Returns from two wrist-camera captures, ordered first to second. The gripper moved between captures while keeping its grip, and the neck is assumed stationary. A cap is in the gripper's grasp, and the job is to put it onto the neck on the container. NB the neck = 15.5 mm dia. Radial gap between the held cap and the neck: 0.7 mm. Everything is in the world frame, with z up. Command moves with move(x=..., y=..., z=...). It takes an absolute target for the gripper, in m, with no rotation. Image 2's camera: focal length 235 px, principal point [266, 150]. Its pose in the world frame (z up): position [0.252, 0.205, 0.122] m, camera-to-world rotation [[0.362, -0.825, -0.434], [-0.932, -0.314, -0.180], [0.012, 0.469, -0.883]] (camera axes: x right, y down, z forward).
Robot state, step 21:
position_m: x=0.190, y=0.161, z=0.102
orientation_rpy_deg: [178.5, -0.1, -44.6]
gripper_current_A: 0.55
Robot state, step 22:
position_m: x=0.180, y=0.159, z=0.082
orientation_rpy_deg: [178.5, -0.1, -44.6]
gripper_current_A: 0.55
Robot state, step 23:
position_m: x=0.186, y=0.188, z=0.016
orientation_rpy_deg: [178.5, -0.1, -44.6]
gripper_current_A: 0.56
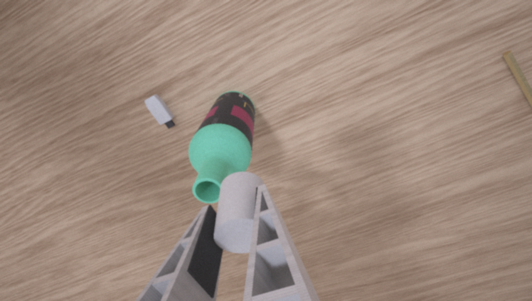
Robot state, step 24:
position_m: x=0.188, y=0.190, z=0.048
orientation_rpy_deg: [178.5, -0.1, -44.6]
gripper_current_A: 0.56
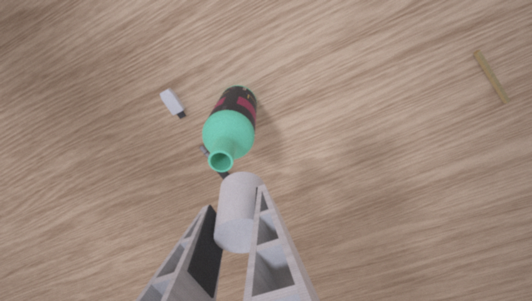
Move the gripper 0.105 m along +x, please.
move(x=0.293, y=0.190, z=0.048)
